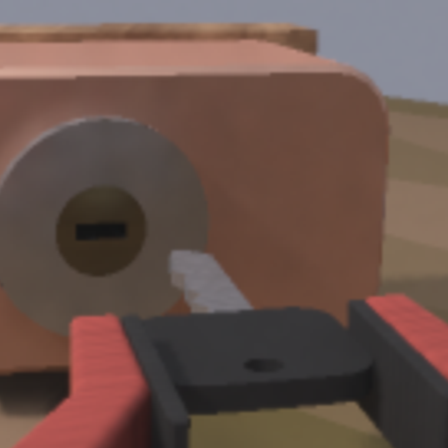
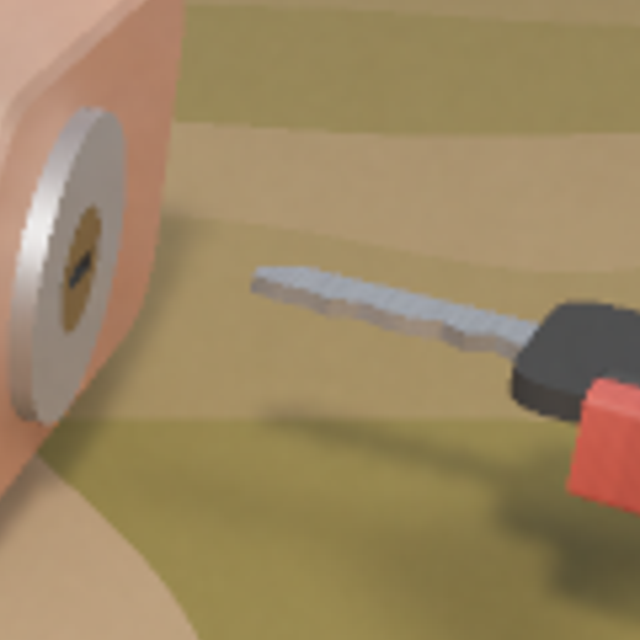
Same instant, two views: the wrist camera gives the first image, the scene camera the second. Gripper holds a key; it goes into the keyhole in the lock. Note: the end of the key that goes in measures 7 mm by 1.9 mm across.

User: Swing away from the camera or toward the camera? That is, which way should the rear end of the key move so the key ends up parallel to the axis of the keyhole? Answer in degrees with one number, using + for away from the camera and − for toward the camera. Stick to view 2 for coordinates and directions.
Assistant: 6.5
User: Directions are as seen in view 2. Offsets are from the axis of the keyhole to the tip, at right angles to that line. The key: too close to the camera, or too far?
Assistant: Too far
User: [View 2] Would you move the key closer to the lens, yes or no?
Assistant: Yes
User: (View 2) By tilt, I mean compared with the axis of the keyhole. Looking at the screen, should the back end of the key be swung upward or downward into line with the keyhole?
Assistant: upward
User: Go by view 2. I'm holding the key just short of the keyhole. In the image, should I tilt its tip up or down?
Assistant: Down
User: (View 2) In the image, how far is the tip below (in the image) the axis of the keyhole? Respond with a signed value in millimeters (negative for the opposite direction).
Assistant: -2
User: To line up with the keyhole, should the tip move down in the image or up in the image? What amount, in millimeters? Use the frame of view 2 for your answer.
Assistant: Down, 2 mm
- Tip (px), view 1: (179, 258)
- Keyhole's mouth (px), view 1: (101, 231)
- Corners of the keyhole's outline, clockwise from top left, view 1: (75, 223), (127, 221), (127, 238), (74, 240)
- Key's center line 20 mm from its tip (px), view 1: (211, 303)
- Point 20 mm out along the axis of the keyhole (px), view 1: (141, 269)
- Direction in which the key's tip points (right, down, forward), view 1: [-0.01, -0.12, 0.99]
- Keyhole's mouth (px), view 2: (80, 269)
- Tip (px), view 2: (255, 279)
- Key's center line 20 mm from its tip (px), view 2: (453, 327)
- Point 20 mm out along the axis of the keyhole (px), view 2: (279, 309)
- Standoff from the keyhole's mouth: 16 mm
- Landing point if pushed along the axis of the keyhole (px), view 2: (97, 248)
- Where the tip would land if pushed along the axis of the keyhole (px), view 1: (144, 228)
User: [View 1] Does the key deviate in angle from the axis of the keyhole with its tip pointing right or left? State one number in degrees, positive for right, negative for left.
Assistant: 7.0
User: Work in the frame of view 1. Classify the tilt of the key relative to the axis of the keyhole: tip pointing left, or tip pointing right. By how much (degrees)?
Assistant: Right, 7.0°
